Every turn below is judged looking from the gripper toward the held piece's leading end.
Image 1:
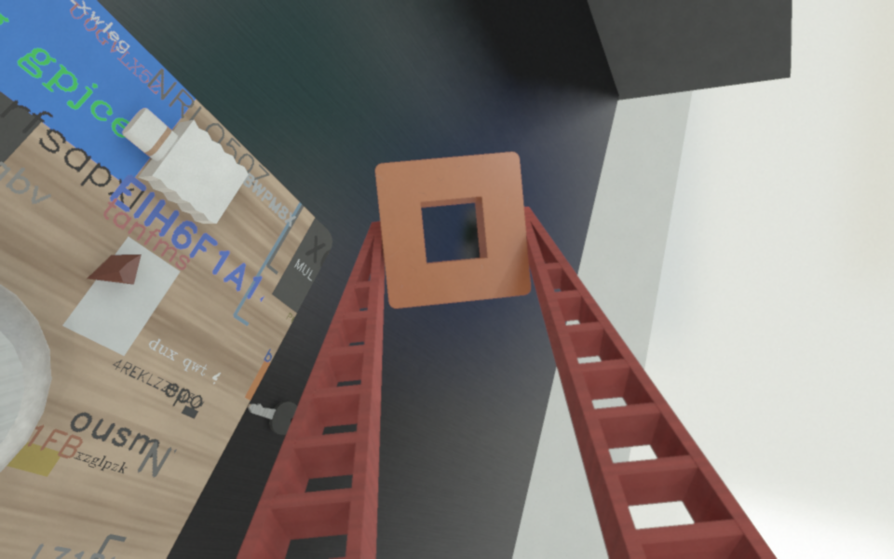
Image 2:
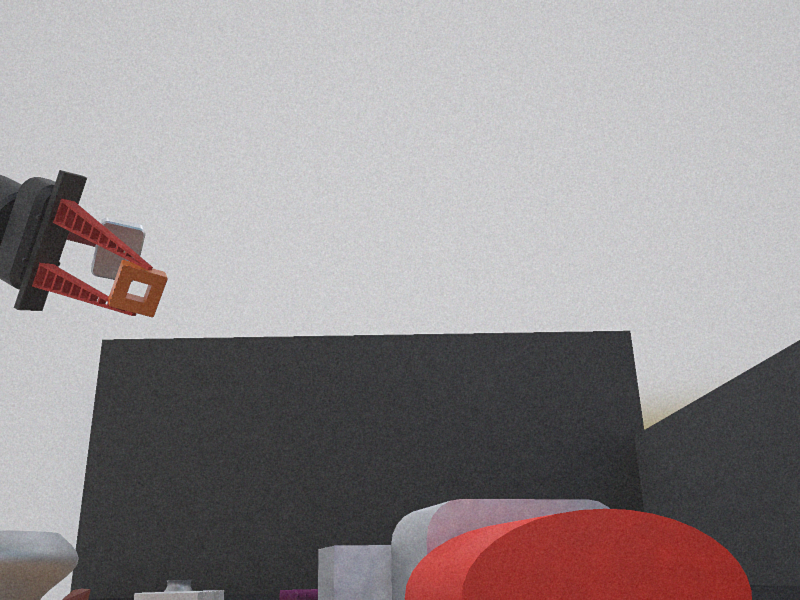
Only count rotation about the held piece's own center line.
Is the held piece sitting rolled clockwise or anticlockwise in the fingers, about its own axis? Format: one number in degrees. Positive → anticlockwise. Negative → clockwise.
0
